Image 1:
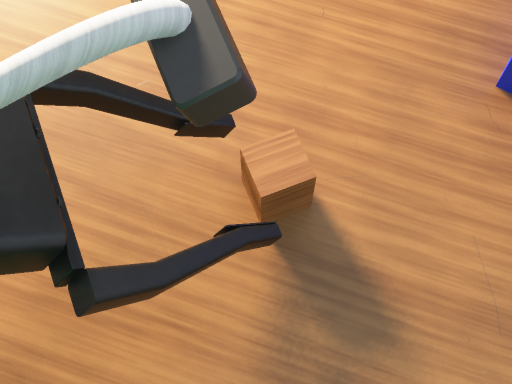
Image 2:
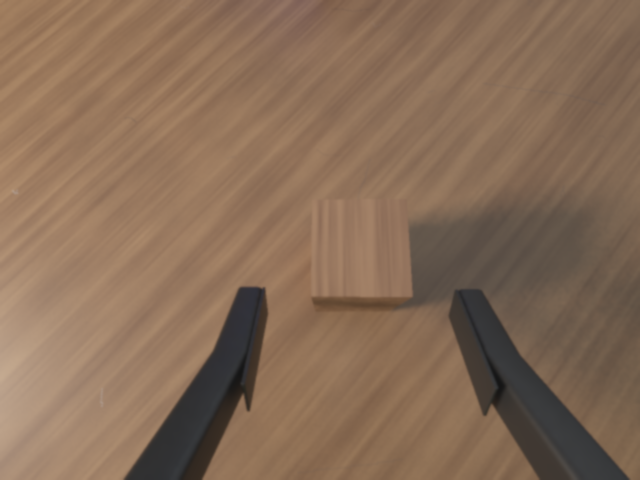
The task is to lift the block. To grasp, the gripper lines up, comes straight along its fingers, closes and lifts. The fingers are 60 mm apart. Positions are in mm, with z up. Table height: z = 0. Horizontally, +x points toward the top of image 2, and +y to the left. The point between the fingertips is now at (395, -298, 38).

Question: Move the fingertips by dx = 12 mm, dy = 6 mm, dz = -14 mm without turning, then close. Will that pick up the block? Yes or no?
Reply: Yes

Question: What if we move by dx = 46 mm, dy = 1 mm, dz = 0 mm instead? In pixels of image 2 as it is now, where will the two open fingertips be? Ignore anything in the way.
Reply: (270, 171) and (437, 172)

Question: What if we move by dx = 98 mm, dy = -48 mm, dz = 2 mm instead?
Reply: (398, 47) and (554, 47)

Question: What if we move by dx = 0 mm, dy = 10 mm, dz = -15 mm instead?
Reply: (246, 305) and (410, 307)

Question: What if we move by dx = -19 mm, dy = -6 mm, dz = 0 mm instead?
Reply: (284, 362) and (477, 365)
